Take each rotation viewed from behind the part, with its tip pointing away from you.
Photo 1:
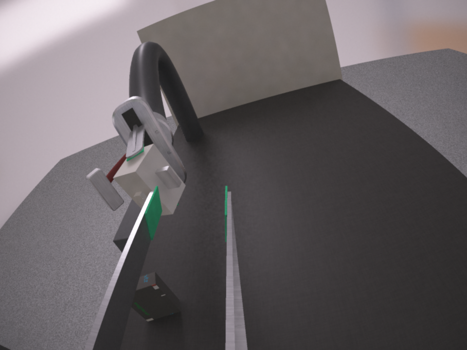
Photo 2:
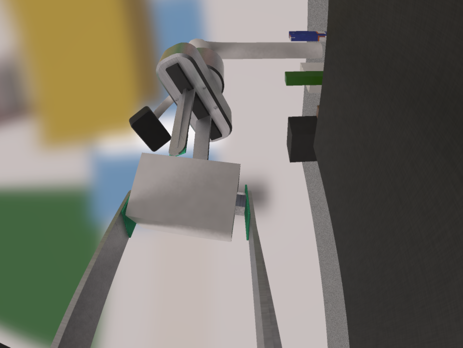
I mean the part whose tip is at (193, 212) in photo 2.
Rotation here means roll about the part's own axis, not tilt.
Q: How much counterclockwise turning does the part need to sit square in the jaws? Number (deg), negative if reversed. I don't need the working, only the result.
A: 7.8

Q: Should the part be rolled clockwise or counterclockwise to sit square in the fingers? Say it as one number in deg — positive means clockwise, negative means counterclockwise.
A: -7.8

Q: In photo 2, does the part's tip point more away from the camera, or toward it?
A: away
